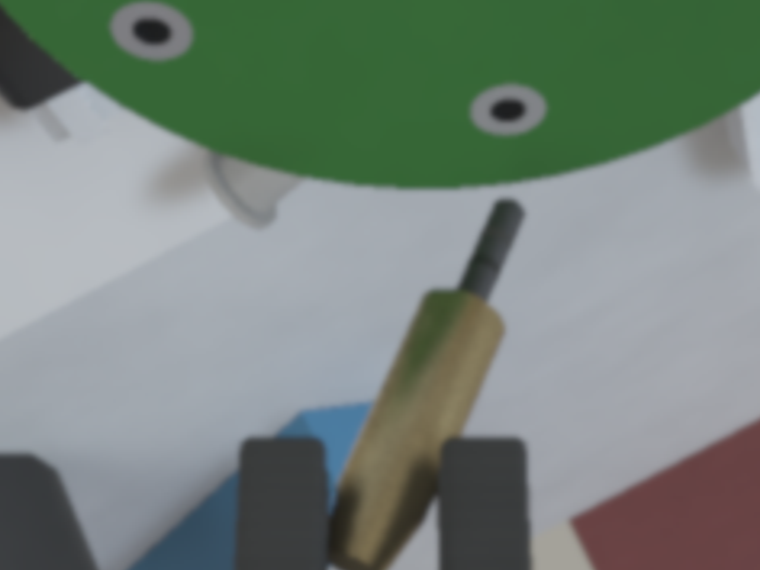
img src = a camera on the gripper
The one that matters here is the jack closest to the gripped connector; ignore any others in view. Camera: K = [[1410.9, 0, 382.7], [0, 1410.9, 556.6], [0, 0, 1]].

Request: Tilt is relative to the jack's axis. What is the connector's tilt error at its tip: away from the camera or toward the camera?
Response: The tip is off by 3° away from the camera.
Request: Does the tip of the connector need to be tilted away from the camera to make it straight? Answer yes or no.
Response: no
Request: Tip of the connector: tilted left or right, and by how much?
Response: Right by 22°
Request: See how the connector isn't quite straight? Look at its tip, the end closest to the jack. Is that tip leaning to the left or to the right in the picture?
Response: Right
